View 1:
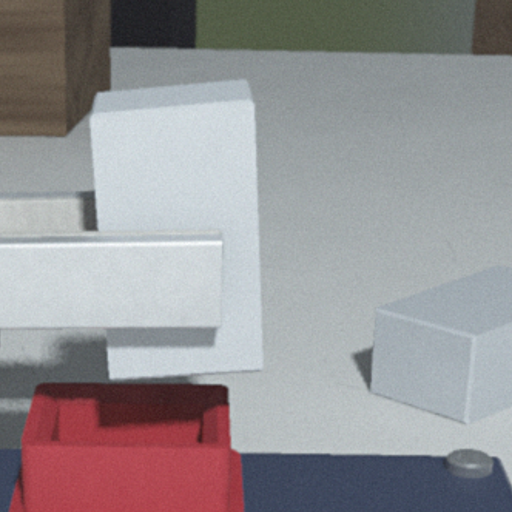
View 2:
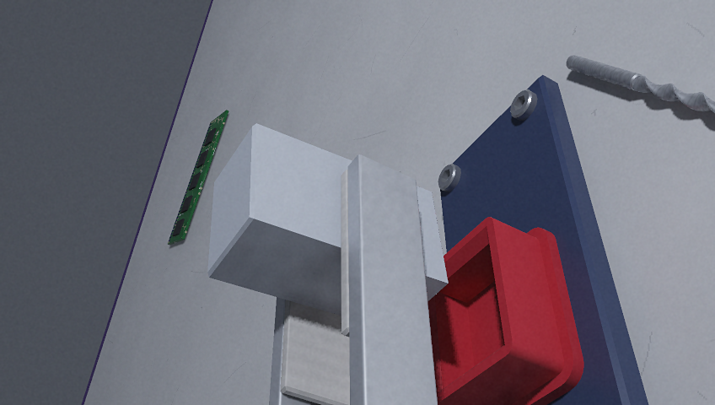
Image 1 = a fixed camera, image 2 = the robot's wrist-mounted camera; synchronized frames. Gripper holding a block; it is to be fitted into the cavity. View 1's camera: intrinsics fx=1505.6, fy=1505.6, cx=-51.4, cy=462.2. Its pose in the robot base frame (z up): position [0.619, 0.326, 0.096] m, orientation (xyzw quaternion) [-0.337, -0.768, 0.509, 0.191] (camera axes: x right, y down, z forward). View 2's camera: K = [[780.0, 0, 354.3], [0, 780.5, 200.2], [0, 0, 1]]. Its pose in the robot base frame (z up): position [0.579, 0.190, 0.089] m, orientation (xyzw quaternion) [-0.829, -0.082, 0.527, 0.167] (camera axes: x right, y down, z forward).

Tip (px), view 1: (185,357)
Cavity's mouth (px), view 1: (128,413)
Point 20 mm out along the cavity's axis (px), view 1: (128,277)
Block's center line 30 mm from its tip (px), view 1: (173,141)
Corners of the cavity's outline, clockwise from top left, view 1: (58,391), (203,392), (204,437), (48,435)
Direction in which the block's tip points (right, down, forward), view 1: [0.11, 0.91, 0.39]
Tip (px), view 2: (415,261)
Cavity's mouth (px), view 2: (458,311)
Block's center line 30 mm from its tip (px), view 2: (263,209)
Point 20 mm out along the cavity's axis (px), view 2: (361,274)
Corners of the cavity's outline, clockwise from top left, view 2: (426,286), (481,239), (495,341), (434,385)
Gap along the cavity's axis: 8.4 mm
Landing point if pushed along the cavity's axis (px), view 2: (453,276)
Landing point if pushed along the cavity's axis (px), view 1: (184,413)
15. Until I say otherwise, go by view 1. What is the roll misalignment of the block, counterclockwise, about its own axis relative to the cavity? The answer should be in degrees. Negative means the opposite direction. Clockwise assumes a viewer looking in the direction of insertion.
1.2
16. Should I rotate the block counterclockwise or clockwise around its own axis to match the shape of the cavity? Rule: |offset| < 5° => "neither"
neither
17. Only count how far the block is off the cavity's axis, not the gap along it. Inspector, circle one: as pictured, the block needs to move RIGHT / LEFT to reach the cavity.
Left
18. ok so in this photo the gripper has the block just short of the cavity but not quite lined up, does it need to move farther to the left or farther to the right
farther to the left
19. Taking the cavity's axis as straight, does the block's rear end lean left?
Yes
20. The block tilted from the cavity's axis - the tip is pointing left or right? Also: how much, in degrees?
Right, 3.7°
